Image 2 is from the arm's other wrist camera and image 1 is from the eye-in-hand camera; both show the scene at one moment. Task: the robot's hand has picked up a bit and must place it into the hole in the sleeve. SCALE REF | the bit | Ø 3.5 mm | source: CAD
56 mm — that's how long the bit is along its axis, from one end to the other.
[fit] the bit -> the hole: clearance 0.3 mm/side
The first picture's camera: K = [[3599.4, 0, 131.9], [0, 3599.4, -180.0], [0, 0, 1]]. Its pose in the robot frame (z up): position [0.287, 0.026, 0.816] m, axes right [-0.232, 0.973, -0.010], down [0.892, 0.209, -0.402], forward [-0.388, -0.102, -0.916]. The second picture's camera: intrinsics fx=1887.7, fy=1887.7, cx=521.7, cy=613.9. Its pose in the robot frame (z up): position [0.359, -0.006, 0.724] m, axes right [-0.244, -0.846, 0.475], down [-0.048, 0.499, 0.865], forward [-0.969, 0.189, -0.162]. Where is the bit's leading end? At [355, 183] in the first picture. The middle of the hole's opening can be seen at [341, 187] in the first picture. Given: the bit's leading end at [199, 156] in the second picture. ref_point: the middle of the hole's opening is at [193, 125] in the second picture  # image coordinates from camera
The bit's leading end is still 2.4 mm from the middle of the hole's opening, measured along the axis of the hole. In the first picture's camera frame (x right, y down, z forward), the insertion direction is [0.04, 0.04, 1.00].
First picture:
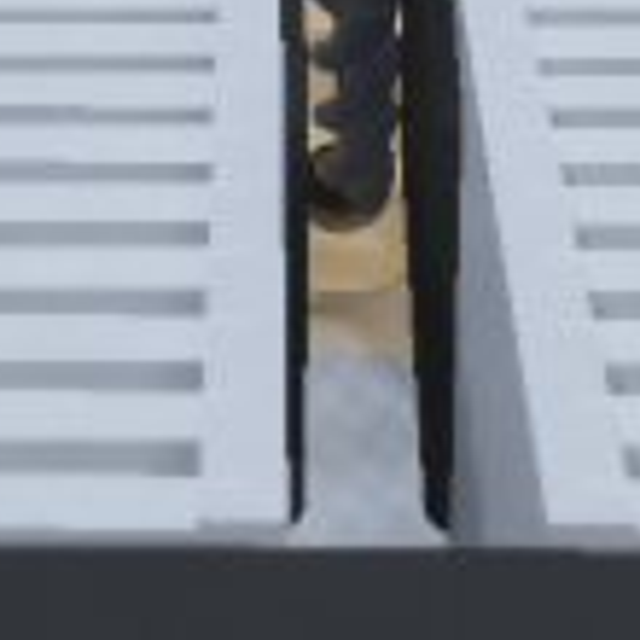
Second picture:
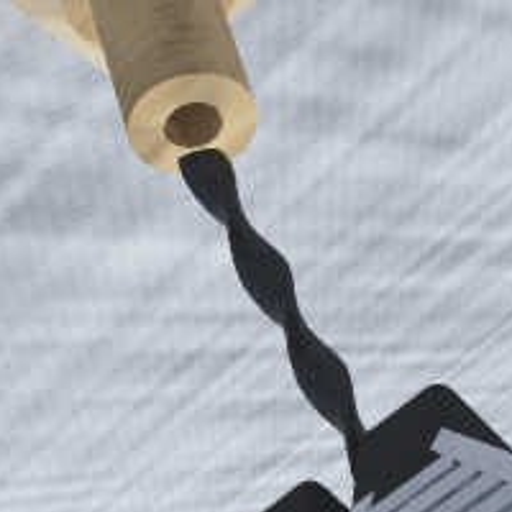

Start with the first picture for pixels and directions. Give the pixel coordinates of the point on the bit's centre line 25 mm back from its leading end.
[354, 21]
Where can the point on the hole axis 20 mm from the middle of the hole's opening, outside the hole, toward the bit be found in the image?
[353, 221]
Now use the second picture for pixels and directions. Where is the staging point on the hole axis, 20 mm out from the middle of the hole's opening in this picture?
[258, 334]
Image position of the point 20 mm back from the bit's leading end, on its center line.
[328, 386]
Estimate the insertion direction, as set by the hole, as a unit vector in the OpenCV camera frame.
[-0.30, -0.82, 0.49]
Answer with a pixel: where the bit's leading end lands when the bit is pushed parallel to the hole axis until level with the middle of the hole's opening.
[191, 132]
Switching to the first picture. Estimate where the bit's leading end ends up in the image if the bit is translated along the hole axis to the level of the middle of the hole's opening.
[354, 179]
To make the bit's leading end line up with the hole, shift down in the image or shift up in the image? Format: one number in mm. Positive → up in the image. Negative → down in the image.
-0.4
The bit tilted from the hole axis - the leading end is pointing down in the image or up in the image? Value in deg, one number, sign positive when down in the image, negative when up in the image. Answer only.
18
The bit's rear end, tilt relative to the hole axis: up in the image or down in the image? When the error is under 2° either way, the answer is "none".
up
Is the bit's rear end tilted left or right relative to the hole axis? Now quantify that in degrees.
left, 2°
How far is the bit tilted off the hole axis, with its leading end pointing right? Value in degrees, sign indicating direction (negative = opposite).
2
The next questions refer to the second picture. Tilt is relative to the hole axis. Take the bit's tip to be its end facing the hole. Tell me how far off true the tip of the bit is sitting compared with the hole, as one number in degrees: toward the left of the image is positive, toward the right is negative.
11°
